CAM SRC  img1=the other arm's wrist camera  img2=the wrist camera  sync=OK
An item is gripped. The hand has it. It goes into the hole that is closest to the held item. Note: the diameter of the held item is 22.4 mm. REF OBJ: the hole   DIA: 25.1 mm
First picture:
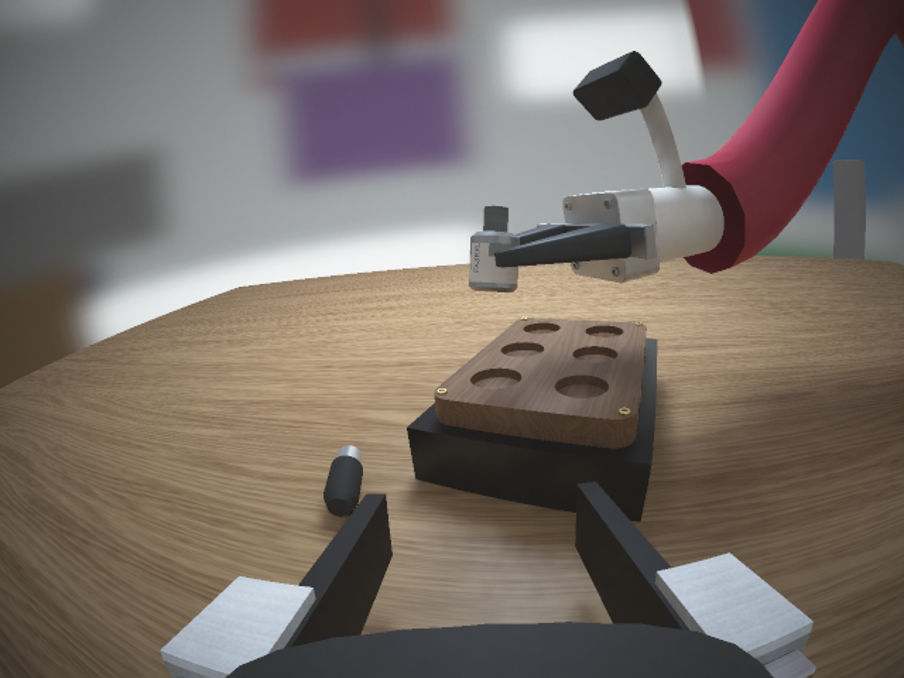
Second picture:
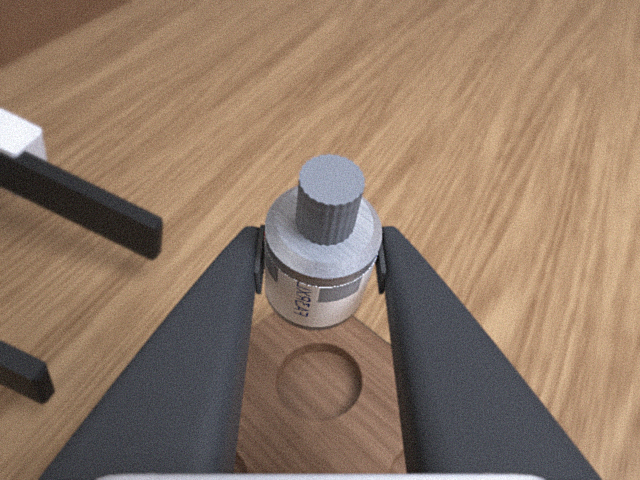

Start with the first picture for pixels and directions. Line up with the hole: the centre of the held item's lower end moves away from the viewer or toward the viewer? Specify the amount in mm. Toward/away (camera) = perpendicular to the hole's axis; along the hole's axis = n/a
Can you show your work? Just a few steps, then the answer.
The first picture: bottom at (492, 291), hole at (495, 378)
The second picture: bottom at (313, 289), hole at (319, 379)
Let g be the gap along the axis, d the offset away from the first picture's camera, and s the offset to the right in the first picture
s ≈ 1.3 mm
In the first picture it looks 39.3 mm out along the axis: 0.92 g + 0.4 d = 39.3
In the second picture it looks -0.4 mm across the axis (right is positive): 0.91 d - 0.42 s = -0.4
Solving: g = 42.6 mm, d = 0.2 mm
So: 0.2 mm toward
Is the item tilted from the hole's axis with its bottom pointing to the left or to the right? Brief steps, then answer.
Bottom at (492, 291)
30 mm back along its center line: (495, 226)
If it were straight, that would be at (487, 225)
The difference has a component of 8.3 px to the right
At about 2.22 px/mm, that's 8.3 / 2.22 = 3.7 mm
Its back end leans asin(3.7 / 30) = 7° that way, so its bottom points to the left
So: Left
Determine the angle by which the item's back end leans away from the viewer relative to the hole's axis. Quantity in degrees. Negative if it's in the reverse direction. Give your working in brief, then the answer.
If it were straight, the item would be seen about 79° from end-on
It's seen about 89° from end-on
Its back end leans 89 - 79 = 10° away from the viewer, so its bottom points toward the viewer
So: 10
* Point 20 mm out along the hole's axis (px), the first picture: (493, 339)
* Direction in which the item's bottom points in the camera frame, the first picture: [-0.04, 0.99, 0.14]
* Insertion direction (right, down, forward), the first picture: [0.10, 0.95, 0.29]
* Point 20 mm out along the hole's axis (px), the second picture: (317, 340)
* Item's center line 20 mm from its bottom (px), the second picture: (321, 240)
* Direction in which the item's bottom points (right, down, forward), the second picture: [-0.09, 0.56, 0.82]
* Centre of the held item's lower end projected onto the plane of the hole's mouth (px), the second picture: (317, 383)
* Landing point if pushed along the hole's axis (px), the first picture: (498, 377)
